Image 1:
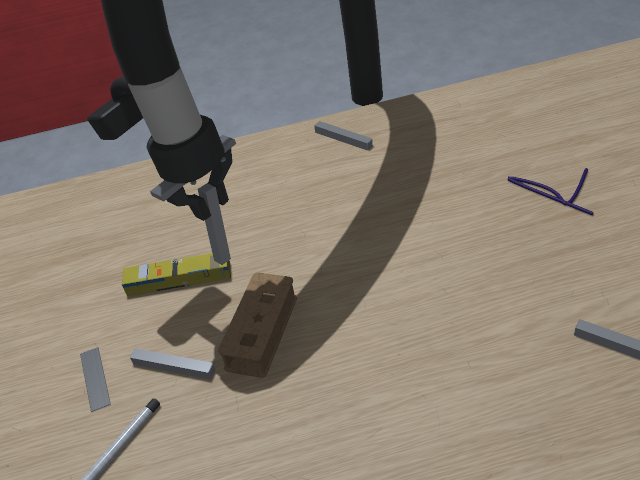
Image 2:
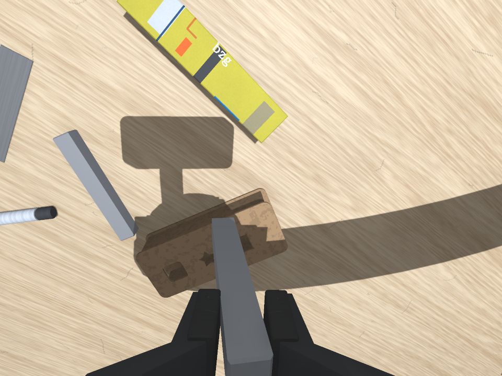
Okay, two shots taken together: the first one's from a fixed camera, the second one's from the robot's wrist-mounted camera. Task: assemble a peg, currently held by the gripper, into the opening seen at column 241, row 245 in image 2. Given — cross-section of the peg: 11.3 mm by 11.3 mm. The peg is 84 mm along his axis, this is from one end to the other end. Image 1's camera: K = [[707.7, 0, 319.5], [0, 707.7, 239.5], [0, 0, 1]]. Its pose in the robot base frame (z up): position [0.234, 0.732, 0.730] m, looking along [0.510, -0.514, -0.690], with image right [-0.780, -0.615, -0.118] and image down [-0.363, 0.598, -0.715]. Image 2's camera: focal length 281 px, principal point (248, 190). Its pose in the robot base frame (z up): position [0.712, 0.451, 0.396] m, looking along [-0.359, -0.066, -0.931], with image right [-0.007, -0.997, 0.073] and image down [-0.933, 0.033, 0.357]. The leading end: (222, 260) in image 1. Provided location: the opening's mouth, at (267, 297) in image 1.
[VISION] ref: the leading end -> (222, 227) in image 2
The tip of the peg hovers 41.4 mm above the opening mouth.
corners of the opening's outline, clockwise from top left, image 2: (229, 241), (246, 234), (253, 249), (236, 255)
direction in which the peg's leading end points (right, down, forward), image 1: [0.08, 0.78, 0.62]
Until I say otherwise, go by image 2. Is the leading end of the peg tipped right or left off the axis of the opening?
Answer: left
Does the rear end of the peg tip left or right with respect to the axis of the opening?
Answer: right
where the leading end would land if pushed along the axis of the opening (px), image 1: (231, 289)
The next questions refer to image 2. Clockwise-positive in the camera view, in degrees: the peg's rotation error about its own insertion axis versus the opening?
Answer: 25°
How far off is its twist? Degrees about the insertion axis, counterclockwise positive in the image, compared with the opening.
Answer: -25
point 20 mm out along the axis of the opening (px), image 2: (243, 262)
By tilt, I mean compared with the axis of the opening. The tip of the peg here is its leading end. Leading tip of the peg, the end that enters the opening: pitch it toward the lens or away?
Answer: Toward the lens
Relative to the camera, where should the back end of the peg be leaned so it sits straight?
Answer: Away from the camera
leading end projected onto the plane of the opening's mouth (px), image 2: (223, 197)
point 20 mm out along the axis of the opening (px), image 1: (263, 283)
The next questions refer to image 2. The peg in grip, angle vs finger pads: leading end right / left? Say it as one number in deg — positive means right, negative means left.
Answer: -8
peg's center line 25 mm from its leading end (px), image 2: (227, 252)
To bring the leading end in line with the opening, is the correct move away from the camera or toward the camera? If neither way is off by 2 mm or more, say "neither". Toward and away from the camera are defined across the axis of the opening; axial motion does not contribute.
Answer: away
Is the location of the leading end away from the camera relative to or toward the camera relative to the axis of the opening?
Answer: toward
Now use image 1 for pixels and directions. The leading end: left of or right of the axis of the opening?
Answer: left
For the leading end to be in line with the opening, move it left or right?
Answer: right
